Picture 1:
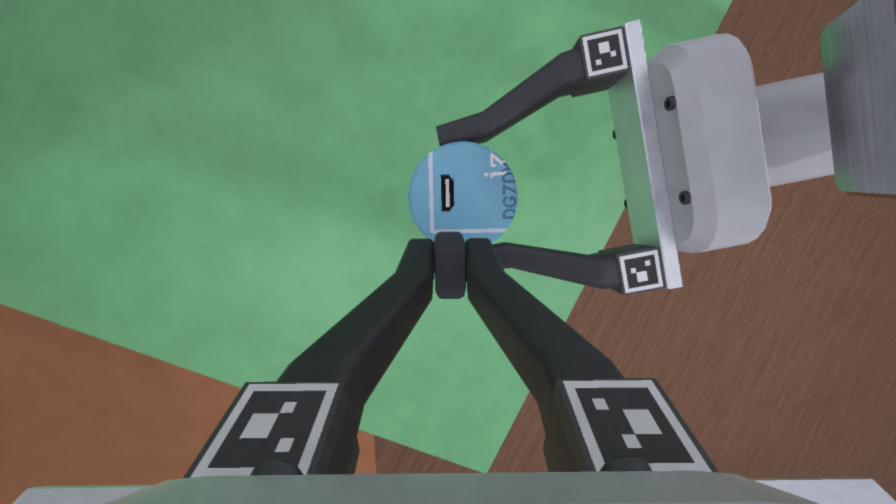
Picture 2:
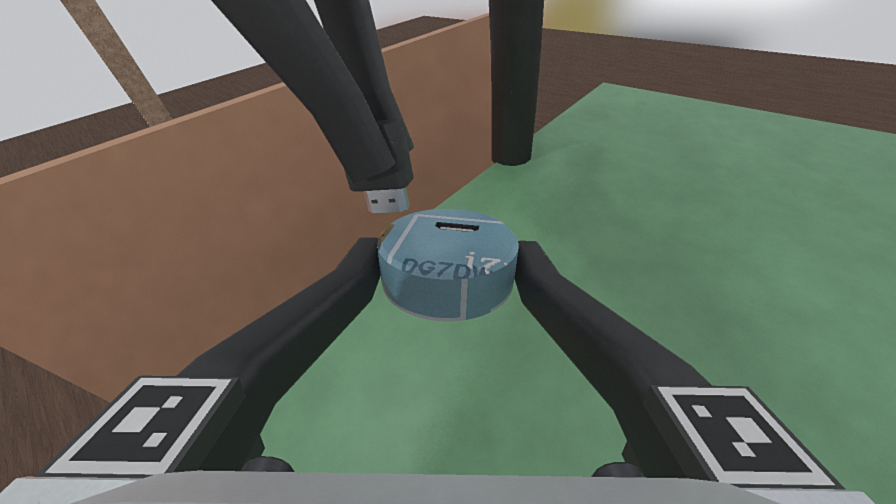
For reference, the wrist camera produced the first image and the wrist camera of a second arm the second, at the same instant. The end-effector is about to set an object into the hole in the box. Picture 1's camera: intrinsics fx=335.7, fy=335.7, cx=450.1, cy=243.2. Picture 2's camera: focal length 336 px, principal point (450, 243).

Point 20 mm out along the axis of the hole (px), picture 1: (447, 188)
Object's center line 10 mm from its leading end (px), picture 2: (381, 182)
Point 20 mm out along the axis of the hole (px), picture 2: (458, 168)
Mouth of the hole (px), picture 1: (447, 192)
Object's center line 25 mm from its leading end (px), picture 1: (450, 269)
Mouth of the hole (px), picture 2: (456, 227)
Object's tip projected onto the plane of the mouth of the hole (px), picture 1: (448, 251)
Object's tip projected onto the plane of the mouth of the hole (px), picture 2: (389, 220)
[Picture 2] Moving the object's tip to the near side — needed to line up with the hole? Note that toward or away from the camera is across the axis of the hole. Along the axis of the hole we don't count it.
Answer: Yes
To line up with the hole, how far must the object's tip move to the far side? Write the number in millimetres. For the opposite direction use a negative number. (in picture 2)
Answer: -6
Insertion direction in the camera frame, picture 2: [-0.01, 0.87, 0.49]
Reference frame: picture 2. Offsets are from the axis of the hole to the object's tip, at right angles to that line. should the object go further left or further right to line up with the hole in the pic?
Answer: further right
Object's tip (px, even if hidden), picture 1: (448, 252)
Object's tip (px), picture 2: (388, 210)
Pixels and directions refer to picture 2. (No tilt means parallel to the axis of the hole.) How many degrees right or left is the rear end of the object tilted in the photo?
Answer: 8° left.
